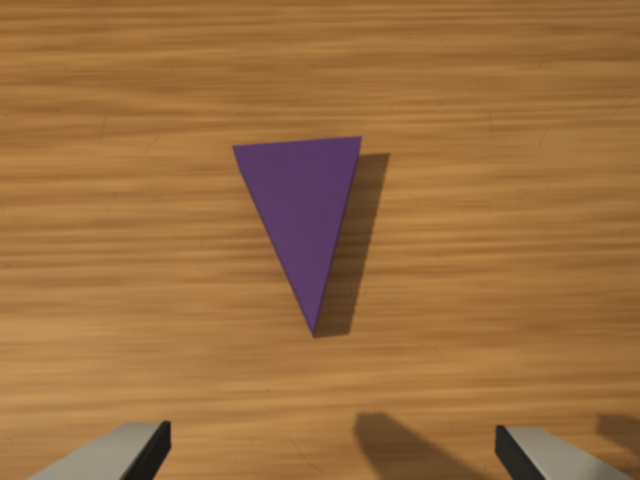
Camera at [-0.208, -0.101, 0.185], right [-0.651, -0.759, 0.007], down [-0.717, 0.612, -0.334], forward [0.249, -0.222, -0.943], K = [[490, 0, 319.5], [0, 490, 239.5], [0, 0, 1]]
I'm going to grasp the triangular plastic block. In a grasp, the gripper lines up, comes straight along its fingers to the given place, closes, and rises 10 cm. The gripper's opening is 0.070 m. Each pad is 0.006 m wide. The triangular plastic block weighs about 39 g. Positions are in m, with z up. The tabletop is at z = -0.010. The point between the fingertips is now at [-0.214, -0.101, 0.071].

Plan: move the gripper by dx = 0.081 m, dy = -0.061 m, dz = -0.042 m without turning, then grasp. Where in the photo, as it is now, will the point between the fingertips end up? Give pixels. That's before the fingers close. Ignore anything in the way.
[309, 133]

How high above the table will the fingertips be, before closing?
0.039 m

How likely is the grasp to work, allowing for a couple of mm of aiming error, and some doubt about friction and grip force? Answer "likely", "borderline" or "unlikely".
unlikely

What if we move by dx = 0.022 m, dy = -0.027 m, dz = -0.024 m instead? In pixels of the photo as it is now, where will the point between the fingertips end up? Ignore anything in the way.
[349, 304]

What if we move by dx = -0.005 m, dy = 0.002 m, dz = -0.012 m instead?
[337, 457]

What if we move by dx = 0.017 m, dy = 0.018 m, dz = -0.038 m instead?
[241, 425]

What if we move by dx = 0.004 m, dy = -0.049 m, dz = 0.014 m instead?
[495, 263]

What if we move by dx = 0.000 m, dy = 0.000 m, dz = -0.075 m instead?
[326, 427]

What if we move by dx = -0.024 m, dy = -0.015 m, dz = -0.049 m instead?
[416, 457]
